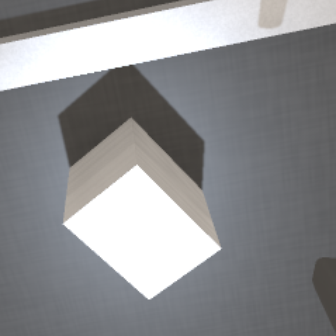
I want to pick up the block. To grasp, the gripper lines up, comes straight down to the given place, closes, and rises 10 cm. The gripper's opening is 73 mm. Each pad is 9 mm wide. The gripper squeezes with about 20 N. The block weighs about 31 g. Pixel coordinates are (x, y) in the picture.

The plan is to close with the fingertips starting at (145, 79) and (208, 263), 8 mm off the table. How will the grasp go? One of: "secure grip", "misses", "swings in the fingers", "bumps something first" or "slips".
slips
